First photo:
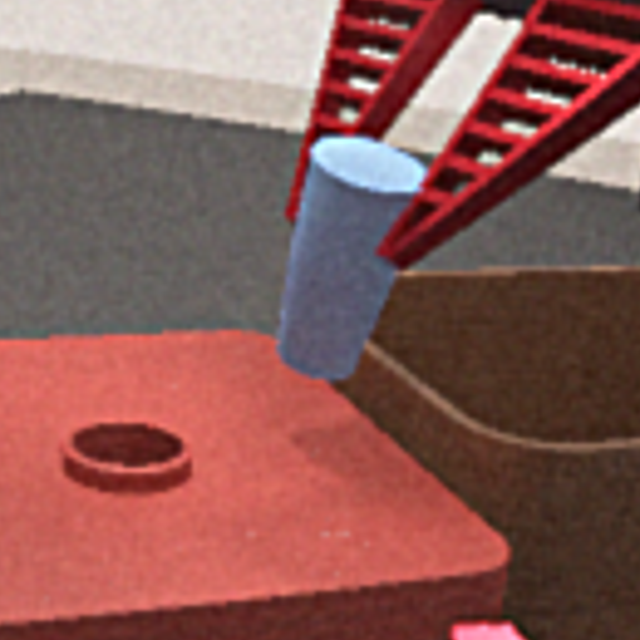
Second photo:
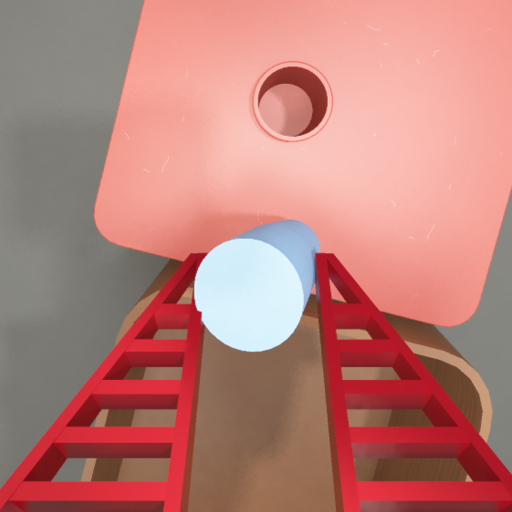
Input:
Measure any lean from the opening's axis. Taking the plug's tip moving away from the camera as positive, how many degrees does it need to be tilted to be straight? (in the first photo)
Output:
-13°
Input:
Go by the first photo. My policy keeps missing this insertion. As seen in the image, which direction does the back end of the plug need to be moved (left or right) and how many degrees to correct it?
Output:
Left, 8 degrees
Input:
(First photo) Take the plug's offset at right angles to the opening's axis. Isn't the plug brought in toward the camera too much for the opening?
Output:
No
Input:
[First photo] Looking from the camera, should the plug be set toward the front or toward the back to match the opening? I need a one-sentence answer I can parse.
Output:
It should be set toward the front.
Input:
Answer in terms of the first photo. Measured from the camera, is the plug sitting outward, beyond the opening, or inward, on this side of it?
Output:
Outward
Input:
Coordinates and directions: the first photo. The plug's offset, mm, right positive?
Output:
30 mm
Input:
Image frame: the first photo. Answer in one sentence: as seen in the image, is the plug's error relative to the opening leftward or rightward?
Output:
Its error is rightward.
